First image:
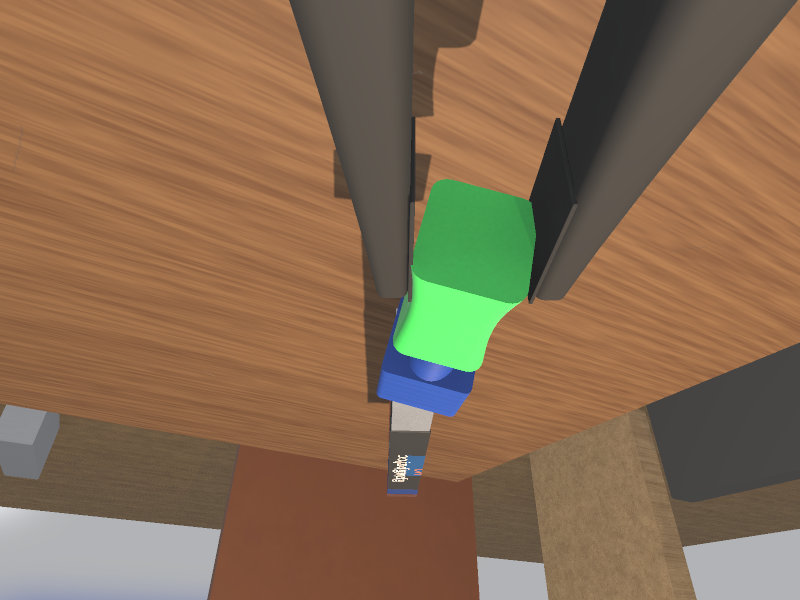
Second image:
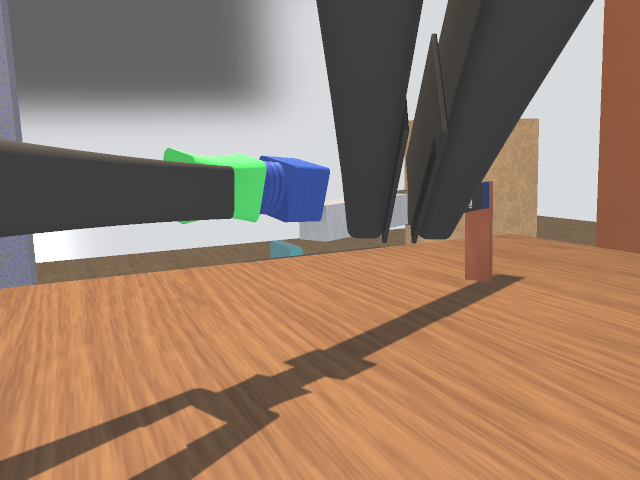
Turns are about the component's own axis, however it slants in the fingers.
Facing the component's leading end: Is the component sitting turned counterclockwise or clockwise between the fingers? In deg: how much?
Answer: 13° counterclockwise

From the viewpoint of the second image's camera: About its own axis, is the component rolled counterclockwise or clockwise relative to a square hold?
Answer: Clockwise
